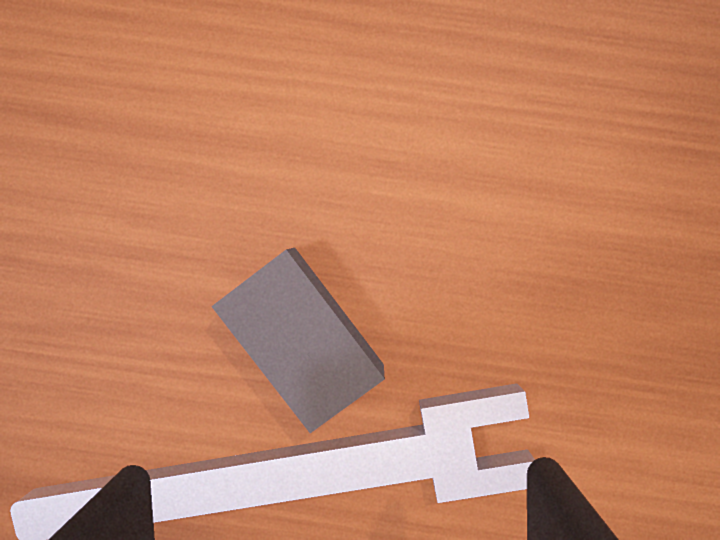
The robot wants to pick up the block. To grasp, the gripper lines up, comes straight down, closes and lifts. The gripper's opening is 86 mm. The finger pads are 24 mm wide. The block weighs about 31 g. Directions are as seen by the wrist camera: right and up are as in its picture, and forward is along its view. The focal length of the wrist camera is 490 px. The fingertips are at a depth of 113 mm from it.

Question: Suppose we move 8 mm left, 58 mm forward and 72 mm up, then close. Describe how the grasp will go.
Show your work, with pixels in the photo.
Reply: Open fingertips: (201, 227) and (446, 219)
Their height above the table: 12 mm
Way in: clear.
The fingers overlap it by 7 mm from their tips.
They only catch its edge, so the first finger pushes it aside.
Answer: A finger catches its edge, and pushes it aside.
